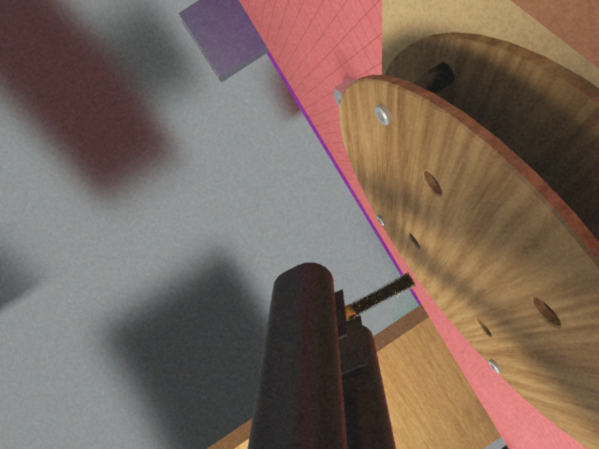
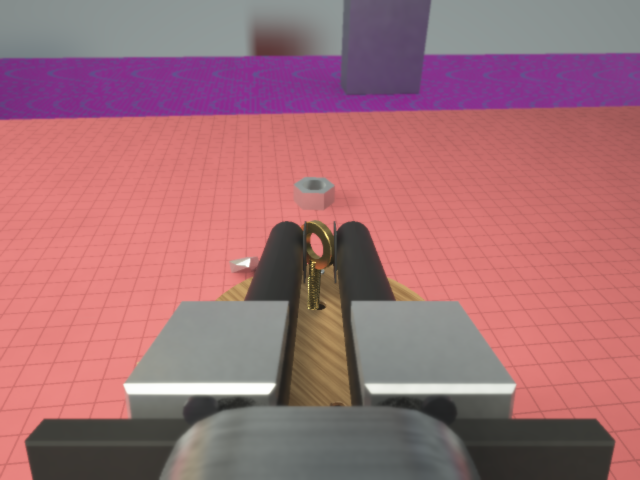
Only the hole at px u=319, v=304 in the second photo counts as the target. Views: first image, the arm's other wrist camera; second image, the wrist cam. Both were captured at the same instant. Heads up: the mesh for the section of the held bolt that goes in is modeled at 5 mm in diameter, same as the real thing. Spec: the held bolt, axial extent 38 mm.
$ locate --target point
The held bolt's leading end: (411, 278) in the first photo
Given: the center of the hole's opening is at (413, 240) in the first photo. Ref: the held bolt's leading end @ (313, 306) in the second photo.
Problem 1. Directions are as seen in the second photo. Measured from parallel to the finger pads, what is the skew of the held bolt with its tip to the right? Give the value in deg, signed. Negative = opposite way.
-3

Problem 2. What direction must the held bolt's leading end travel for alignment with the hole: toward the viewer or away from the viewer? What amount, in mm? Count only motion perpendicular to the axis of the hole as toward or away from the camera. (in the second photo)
12 mm away

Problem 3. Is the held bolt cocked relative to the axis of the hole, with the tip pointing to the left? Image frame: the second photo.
yes

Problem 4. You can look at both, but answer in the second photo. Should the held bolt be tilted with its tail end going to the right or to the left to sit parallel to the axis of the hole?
left

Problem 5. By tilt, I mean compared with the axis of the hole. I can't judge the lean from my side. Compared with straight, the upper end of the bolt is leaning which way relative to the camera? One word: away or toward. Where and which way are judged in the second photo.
away
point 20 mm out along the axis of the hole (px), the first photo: (362, 274)
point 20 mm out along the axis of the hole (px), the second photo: (320, 268)
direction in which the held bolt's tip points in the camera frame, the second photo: [-0.05, 0.90, 0.44]
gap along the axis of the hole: 9 mm
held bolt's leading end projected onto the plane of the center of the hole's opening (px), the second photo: (312, 323)
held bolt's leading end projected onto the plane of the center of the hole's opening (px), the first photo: (437, 261)
